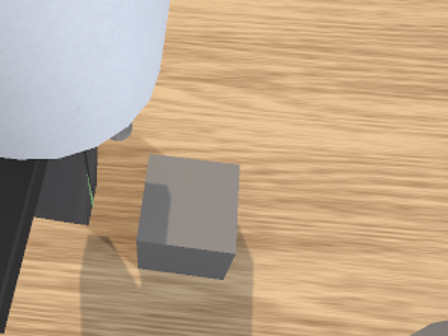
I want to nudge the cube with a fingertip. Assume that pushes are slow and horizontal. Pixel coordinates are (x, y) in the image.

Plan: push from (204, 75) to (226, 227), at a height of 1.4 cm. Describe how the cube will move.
It slides, and turns clockwise by about 55° (seen from above).
